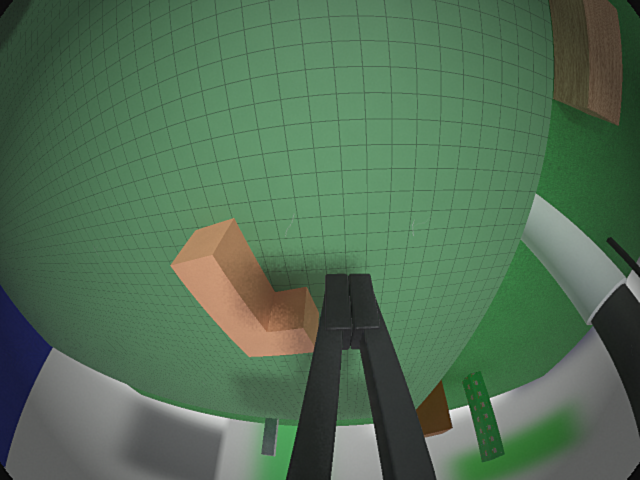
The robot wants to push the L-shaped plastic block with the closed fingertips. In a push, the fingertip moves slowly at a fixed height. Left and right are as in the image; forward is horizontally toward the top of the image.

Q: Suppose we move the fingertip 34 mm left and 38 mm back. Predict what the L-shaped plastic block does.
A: It slides, and turns clockwise by about 40° (seen from above).
